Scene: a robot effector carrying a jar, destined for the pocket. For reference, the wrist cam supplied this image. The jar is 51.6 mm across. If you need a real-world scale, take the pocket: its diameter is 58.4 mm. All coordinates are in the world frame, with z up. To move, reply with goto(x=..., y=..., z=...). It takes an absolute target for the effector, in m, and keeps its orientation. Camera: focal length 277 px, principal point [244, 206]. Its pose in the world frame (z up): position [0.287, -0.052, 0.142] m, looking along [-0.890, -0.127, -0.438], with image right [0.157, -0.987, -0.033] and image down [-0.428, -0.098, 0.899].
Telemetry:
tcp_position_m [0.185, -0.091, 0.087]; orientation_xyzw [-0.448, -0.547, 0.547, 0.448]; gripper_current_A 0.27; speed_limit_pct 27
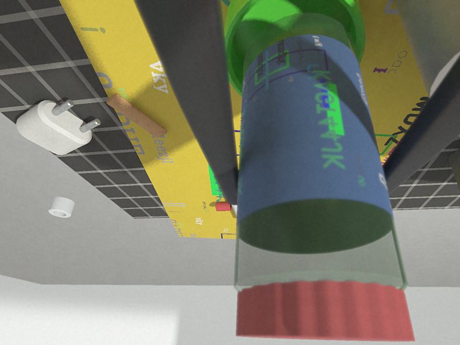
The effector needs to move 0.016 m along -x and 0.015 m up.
goto(x=0.169, y=-0.091, z=0.102)
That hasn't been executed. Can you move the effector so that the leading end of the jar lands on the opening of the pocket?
goto(x=0.186, y=-0.088, z=0.084)
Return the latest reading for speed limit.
27%
